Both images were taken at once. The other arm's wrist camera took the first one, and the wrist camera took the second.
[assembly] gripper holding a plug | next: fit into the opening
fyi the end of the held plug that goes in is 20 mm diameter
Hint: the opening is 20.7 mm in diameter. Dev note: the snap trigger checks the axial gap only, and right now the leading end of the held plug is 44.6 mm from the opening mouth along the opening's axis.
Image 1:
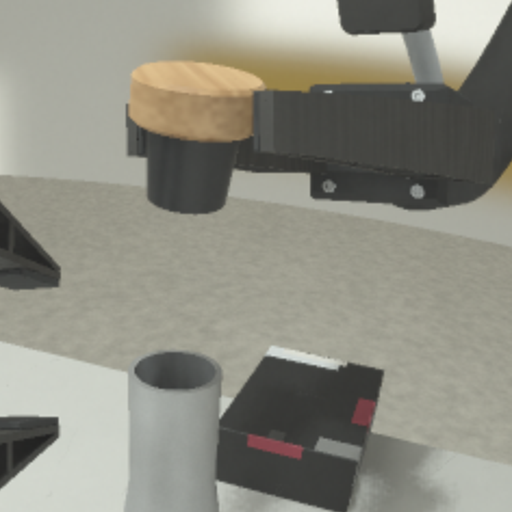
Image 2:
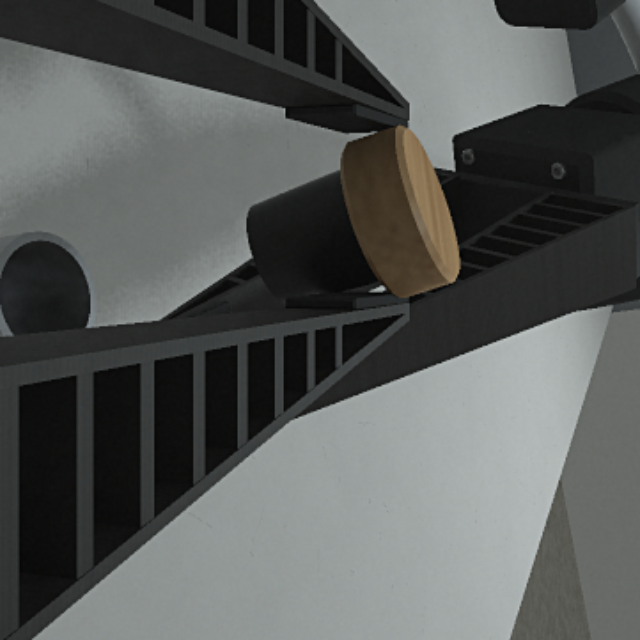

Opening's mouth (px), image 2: [47, 297]
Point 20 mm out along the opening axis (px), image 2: [147, 282]
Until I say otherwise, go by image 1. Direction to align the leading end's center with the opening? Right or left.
Left
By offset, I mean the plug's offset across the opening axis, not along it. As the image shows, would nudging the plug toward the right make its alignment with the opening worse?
Yes
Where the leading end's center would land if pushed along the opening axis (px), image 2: [45, 289]
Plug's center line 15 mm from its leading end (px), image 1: [193, 135]
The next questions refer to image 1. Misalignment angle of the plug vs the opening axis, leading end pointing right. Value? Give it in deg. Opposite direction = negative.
-4
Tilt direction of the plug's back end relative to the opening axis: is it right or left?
Right
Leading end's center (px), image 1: [186, 197]
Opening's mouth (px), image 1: [175, 370]
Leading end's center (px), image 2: [273, 254]
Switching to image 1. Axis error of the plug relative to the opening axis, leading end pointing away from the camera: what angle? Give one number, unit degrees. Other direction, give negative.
11
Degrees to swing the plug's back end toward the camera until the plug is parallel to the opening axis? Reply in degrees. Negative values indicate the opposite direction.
-11
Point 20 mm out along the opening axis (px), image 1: [177, 296]
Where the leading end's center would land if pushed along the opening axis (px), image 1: [180, 371]
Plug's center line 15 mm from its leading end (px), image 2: [356, 227]
